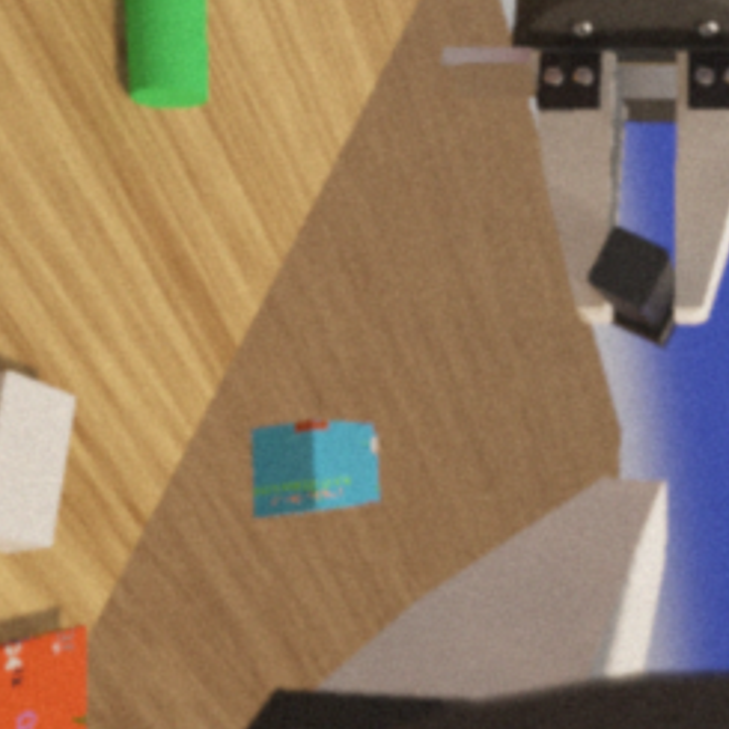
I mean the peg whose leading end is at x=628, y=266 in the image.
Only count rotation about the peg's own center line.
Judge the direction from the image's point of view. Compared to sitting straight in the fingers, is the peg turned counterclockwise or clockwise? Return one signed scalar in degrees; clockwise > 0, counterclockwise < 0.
26

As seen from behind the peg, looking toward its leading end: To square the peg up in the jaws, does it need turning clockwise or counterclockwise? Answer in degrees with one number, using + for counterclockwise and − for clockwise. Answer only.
-26

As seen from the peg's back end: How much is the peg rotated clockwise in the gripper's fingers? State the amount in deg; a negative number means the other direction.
-26
